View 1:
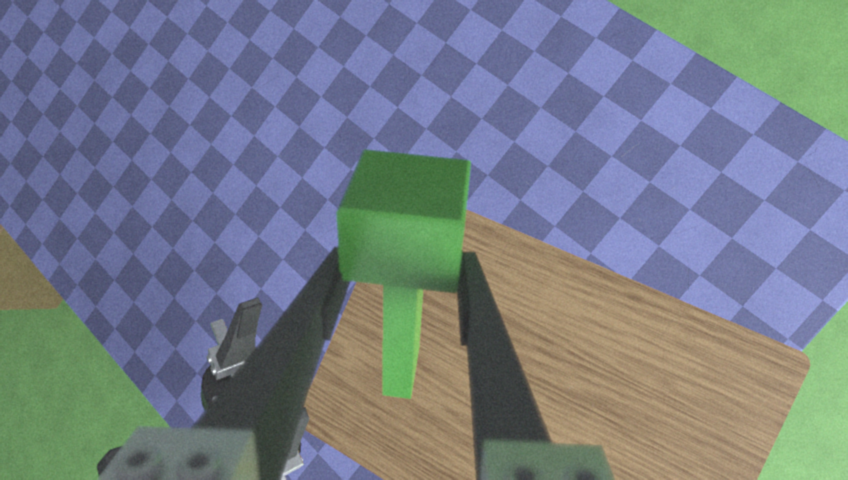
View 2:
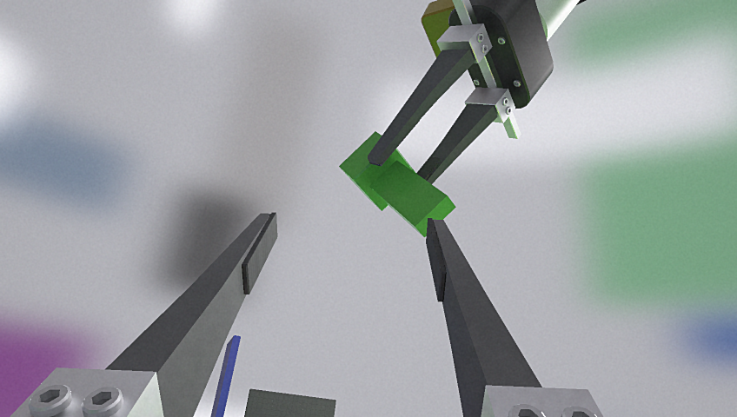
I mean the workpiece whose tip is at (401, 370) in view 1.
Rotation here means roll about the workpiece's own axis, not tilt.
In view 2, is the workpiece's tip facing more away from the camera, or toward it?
Toward
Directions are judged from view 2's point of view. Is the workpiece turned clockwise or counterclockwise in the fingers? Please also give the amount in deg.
Counterclockwise, 5°
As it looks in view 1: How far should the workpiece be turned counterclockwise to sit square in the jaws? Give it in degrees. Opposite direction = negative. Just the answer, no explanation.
+5
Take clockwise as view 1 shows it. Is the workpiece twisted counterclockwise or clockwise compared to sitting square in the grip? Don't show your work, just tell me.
Clockwise
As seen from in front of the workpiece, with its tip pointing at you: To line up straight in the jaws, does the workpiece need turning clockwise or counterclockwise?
Clockwise
